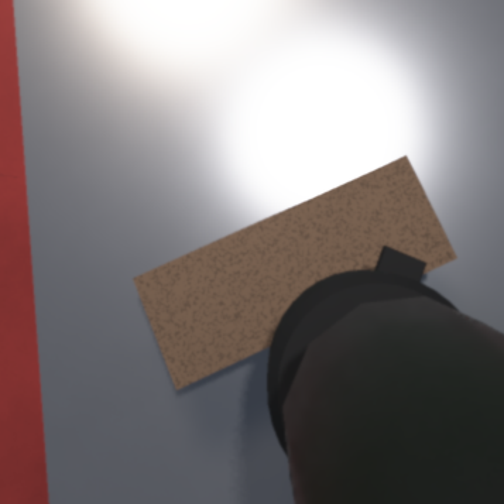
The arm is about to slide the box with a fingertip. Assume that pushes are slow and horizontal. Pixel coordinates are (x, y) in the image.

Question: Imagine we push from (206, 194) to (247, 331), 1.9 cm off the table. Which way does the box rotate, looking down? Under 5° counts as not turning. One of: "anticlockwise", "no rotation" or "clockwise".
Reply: anticlockwise
